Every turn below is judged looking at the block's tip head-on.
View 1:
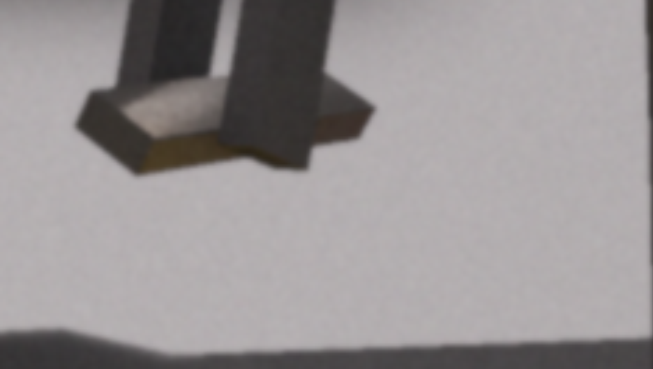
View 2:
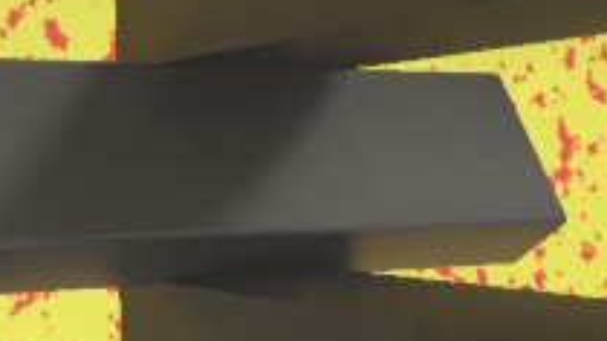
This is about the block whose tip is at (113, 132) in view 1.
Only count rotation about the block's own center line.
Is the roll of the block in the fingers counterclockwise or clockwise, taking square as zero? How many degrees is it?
31.0° clockwise
